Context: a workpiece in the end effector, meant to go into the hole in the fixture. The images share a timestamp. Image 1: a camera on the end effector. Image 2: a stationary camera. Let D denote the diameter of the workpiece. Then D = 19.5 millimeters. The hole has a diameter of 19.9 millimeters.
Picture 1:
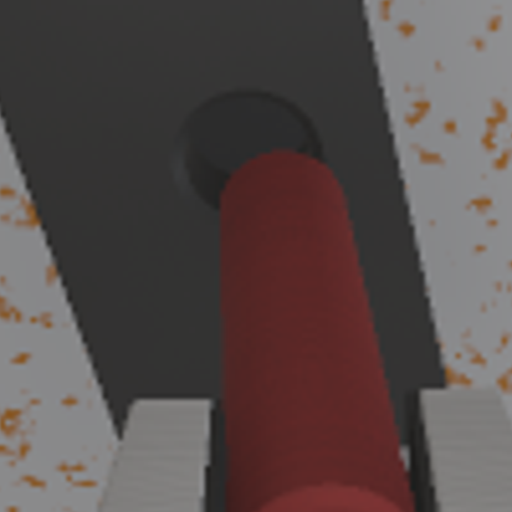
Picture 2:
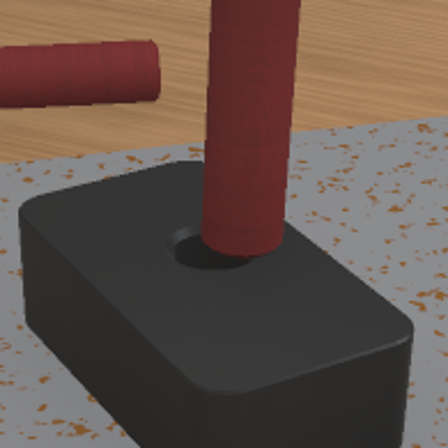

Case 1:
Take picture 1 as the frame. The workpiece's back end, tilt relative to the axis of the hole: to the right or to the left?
Right

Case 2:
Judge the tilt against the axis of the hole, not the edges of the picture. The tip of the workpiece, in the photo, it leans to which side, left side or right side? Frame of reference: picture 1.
left

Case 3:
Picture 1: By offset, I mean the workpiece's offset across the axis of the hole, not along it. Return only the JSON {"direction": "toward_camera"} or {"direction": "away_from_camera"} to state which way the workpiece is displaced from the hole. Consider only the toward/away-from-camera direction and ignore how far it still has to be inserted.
{"direction": "away_from_camera"}

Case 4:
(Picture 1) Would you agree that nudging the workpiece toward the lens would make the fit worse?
No

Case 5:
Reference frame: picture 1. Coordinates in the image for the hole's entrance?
(248, 162)

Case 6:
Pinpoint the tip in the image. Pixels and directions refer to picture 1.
(281, 207)

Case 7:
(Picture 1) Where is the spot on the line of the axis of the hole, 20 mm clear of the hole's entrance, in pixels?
(247, 214)

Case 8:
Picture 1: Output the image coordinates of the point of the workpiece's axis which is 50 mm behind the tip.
(301, 366)

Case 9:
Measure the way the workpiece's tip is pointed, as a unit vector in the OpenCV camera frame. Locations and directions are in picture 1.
[-0.06, -0.49, 0.87]

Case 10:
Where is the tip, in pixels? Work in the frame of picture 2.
(241, 241)

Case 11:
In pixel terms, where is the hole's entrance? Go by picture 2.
(213, 246)

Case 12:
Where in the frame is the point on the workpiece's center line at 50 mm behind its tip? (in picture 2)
(253, 37)

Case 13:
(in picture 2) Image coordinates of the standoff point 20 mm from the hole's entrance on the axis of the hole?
(214, 170)

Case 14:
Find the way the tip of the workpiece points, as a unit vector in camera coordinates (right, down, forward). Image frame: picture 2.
[-0.03, 0.79, 0.61]

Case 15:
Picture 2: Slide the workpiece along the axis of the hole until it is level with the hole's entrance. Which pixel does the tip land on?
(241, 255)

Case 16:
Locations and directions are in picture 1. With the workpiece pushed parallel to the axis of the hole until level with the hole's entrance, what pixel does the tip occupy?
(281, 198)
